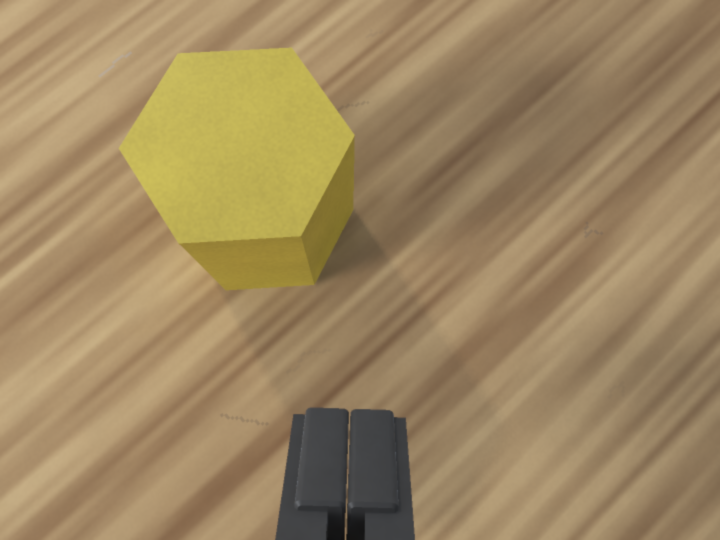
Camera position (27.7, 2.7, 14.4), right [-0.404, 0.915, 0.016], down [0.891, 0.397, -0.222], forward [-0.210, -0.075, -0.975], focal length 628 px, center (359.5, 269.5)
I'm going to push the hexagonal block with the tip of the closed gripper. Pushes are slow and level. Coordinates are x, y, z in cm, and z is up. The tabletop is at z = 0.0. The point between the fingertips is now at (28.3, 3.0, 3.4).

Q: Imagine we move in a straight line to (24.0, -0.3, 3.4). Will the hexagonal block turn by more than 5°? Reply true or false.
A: true

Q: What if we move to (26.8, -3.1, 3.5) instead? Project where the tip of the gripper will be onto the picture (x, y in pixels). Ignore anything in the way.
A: (73, 232)
